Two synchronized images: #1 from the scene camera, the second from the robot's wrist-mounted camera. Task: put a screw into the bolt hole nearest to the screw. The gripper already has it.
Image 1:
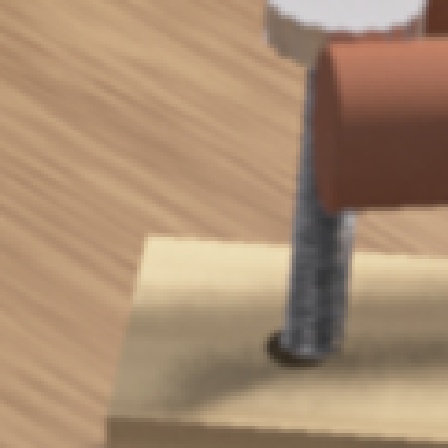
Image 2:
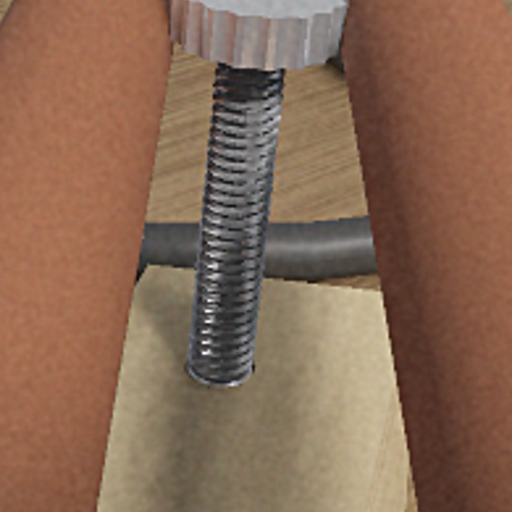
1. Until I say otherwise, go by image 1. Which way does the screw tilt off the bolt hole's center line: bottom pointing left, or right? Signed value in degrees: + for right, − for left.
-0.7

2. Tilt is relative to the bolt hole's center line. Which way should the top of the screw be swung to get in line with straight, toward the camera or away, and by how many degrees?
Toward the camera, 5.8°

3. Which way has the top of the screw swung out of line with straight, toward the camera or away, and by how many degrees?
Away from the camera, 5.8°

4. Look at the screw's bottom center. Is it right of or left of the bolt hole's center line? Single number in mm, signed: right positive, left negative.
1.1

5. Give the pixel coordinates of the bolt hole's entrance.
(298, 347)

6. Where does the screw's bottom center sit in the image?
(313, 343)

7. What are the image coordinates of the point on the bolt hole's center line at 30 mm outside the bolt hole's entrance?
(323, 25)

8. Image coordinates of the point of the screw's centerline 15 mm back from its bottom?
(328, 176)

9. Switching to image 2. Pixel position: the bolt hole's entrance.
(220, 366)

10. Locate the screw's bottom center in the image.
(219, 370)

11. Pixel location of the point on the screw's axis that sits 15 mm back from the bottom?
(237, 191)

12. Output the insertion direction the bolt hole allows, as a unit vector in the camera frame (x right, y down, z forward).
[0.00, 0.95, 0.32]

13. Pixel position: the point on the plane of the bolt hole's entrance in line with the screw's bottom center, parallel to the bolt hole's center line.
(219, 374)

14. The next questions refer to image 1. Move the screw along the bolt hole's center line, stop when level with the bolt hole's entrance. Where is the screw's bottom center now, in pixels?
(312, 346)

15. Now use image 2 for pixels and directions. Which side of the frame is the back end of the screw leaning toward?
Right

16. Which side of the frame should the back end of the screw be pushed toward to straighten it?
Left
